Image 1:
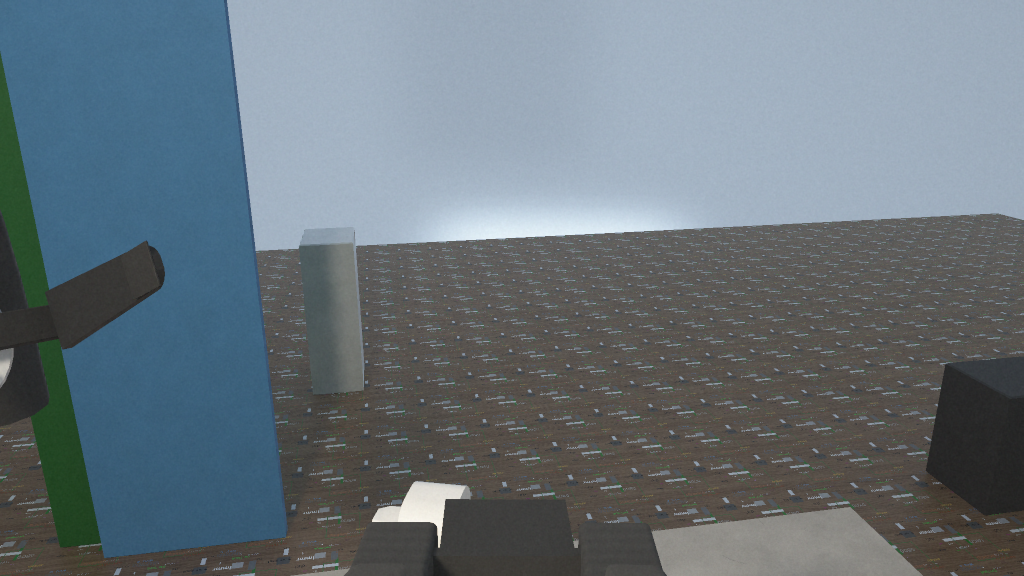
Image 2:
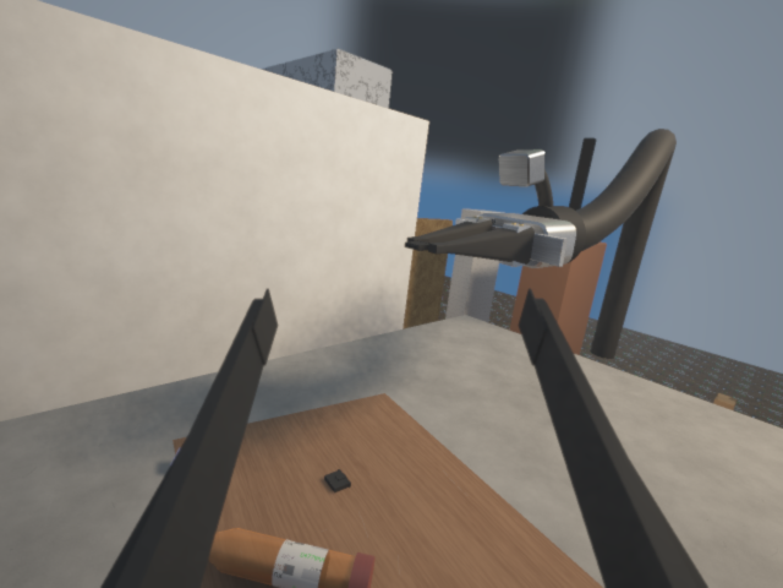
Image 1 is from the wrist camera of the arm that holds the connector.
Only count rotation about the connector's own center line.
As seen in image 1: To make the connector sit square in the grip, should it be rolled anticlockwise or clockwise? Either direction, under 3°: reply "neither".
neither
